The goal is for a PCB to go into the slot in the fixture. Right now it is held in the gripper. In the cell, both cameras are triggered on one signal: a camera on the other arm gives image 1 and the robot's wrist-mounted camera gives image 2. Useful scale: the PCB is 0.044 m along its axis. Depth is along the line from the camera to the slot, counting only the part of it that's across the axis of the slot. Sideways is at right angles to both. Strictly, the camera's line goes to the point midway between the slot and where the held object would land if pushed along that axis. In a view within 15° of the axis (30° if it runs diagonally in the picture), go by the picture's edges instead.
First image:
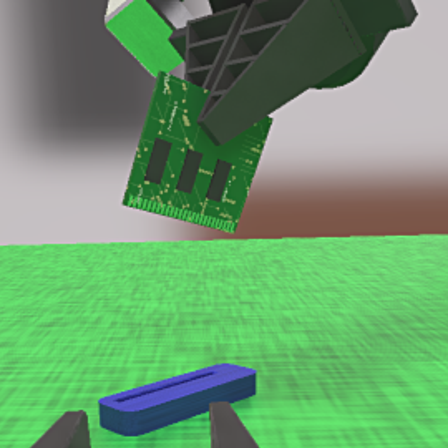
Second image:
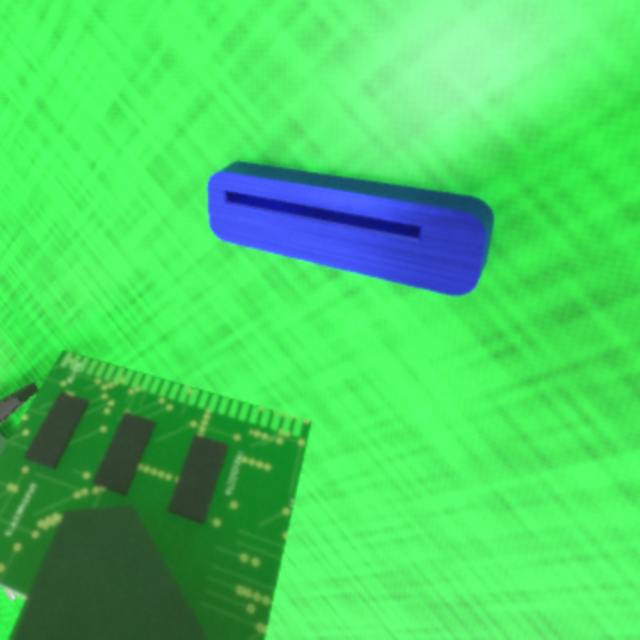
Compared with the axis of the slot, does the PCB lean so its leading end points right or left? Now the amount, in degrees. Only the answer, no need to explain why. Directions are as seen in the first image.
19 degrees left

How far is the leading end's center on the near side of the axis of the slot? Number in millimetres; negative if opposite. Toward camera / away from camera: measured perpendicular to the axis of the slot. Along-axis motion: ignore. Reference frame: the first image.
8

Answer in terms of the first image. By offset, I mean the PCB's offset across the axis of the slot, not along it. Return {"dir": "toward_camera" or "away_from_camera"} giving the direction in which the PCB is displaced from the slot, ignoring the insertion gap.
{"dir": "toward_camera"}

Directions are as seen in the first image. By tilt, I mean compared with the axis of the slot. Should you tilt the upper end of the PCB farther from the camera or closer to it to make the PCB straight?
farther

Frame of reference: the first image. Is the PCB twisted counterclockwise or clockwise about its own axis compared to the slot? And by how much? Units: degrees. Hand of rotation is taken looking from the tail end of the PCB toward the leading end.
8 degrees clockwise

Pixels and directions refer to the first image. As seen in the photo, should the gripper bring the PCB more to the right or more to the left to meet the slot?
It should bring it more to the left.

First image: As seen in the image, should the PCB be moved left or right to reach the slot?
Left
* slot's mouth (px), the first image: [169, 385]
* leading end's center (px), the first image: [181, 220]
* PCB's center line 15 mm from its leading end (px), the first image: [194, 179]
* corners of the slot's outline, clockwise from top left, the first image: [114, 400], [212, 371], [217, 372], [119, 401]
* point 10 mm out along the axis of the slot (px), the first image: [168, 361]
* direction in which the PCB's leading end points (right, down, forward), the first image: [-0.31, 0.89, 0.33]
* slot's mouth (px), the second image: [312, 213]
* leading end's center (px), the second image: [178, 384]
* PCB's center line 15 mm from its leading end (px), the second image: [151, 451]
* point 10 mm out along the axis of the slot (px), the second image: [296, 228]
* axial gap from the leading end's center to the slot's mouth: 66 mm
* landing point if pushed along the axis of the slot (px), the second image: [311, 248]
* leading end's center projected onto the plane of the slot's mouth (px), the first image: [186, 390]

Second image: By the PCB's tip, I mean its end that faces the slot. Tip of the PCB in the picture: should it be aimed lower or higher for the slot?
lower

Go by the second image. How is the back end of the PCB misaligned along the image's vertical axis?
Tilted down
